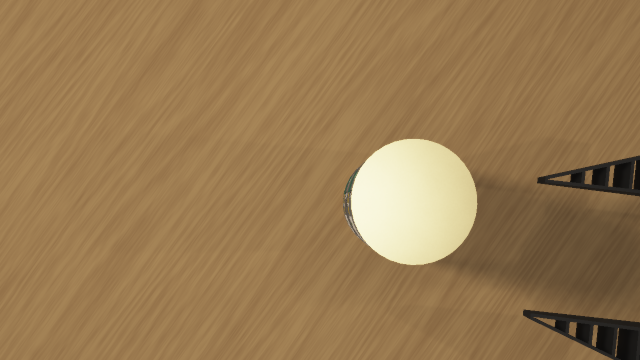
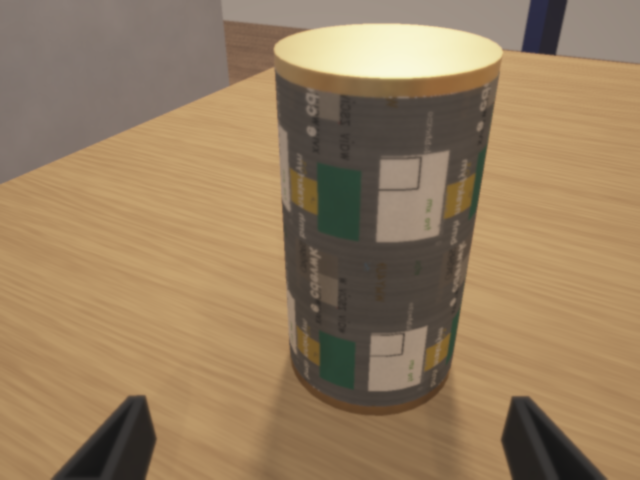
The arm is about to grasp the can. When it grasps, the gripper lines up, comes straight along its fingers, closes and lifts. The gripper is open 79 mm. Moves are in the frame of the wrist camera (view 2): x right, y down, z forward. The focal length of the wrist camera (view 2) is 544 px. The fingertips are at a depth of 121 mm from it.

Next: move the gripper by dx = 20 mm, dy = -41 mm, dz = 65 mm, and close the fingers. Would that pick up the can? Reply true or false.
true

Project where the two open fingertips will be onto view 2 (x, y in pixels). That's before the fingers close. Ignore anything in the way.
(269, 236) and (501, 235)

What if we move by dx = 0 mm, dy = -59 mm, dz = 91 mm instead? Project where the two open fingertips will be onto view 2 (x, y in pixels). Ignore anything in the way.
(223, 191) and (425, 190)

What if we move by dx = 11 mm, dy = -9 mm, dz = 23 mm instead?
(219, 354) and (517, 354)

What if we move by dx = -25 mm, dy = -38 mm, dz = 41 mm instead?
(110, 245) and (374, 244)

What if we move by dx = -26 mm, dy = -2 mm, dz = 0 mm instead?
(35, 407) and (388, 407)
